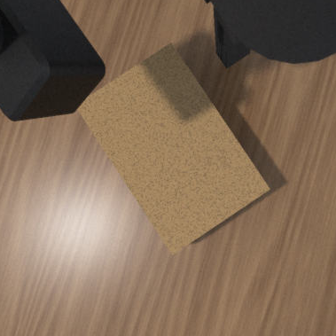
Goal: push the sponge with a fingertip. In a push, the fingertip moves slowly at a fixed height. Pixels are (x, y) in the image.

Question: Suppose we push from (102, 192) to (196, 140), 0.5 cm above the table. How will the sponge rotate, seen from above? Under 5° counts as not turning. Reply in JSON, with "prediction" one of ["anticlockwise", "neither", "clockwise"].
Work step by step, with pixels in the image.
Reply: In the image, it goes mostly right.
The center of mass is at (175, 149).
The push's line passes through the center of mass.
Pushing right, through the center of mass, slides it with almost no turn.
Answer: {"prediction": "neither"}
